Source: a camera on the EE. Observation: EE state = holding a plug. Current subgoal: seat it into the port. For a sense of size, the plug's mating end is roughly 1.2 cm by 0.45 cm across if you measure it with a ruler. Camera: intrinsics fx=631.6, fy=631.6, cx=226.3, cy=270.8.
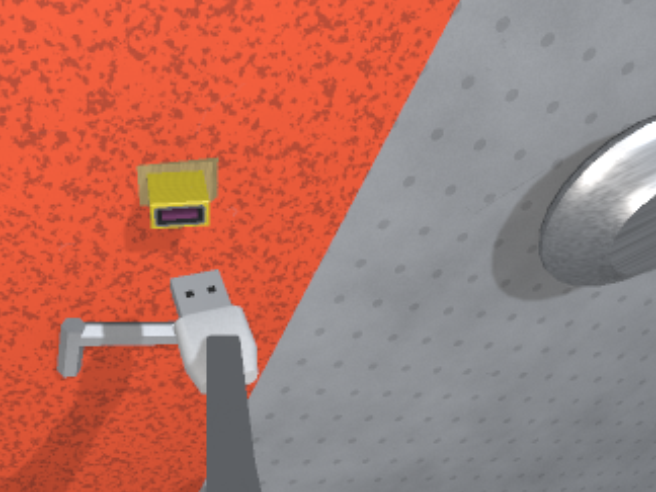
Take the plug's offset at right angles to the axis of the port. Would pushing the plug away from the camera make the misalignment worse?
Yes
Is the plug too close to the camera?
No.
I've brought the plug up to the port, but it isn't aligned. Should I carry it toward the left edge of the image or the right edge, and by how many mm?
The left edge, 1.0 mm
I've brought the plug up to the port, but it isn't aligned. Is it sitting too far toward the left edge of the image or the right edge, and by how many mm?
The right edge, 1.0 mm
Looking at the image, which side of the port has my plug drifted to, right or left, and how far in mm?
Right, 1.0 mm
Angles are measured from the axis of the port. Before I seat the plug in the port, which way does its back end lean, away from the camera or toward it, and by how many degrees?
Away from the camera, by 11 degrees.
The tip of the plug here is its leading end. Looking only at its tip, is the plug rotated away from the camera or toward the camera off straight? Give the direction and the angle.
Toward the camera, 11°
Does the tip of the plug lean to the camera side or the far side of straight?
It leans to the camera side, by 11°.
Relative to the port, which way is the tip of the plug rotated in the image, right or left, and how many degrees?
Left, 8 degrees
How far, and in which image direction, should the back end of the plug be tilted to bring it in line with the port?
8° to the left
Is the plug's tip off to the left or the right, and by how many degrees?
The left, 8°
